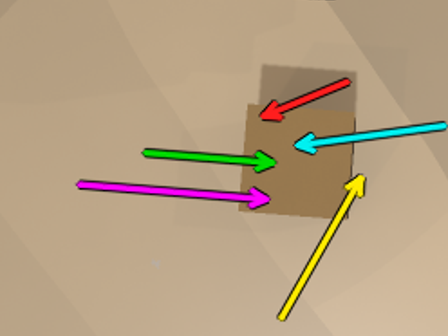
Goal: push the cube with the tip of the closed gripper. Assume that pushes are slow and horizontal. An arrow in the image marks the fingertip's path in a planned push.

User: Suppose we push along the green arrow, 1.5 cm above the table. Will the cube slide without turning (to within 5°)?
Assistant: Yes.

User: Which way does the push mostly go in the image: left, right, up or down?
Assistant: right

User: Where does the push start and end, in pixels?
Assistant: From (145, 152) to (272, 162)
